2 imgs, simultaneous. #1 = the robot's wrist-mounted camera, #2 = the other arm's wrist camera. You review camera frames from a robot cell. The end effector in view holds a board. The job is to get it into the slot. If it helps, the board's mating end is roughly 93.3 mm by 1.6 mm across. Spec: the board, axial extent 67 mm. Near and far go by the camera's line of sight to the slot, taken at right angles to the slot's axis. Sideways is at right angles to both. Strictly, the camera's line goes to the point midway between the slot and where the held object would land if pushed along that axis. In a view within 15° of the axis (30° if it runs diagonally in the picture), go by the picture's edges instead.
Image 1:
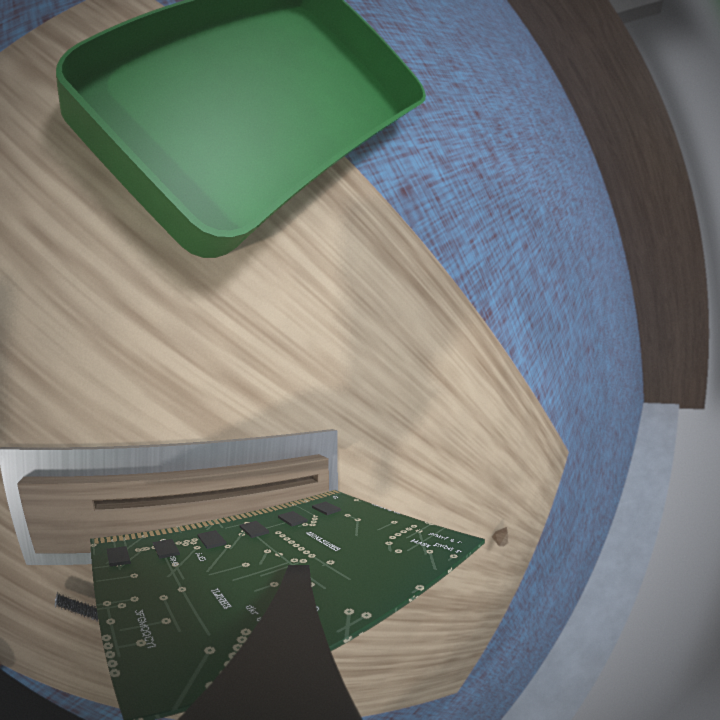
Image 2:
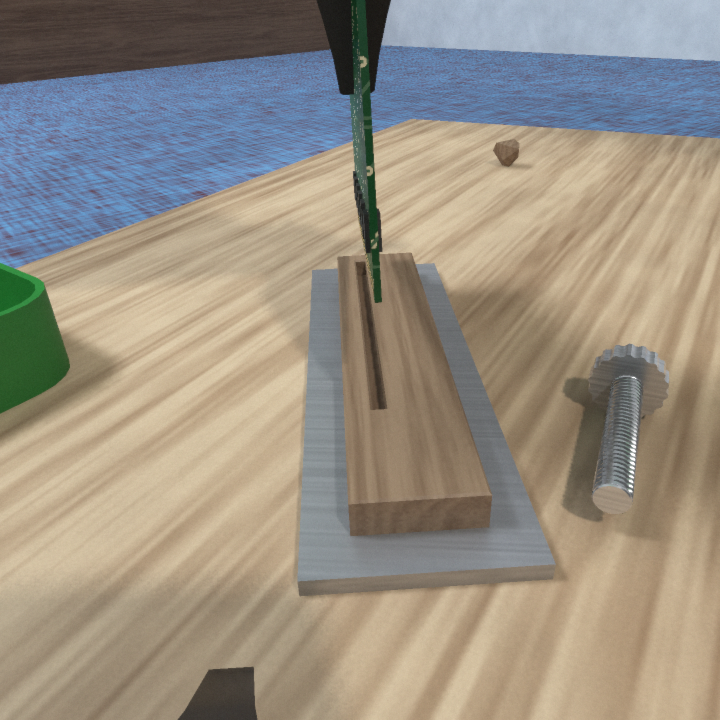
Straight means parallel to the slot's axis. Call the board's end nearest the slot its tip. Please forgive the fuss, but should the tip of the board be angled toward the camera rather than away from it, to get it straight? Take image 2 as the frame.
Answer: No
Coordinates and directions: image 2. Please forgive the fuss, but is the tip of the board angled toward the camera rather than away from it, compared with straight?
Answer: Yes
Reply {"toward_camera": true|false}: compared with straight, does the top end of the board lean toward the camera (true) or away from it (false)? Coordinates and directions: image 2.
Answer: {"toward_camera": false}
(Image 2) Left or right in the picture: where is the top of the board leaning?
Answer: Left
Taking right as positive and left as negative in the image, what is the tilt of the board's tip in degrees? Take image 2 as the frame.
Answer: 2°
